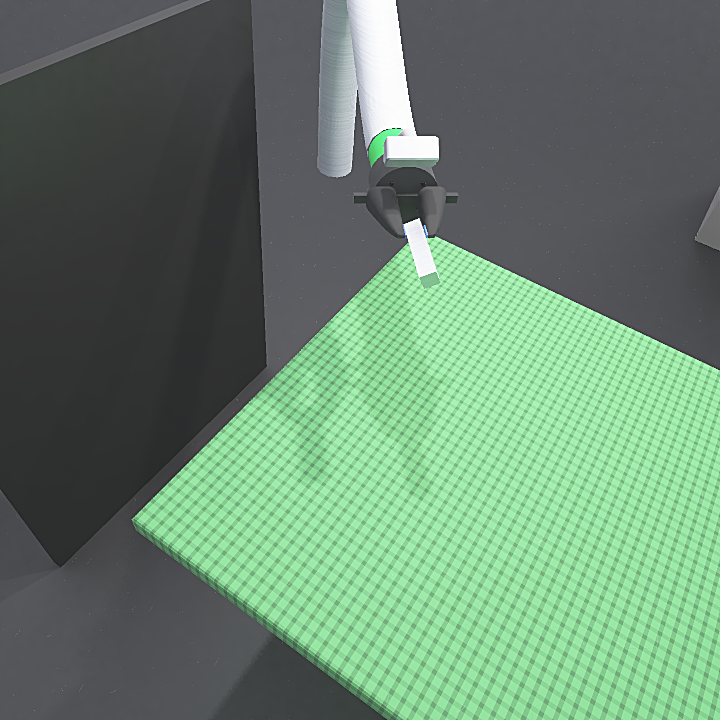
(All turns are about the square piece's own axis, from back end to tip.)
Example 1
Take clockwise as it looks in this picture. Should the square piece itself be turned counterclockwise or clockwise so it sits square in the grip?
Clockwise
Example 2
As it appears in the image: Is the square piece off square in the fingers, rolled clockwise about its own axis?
No
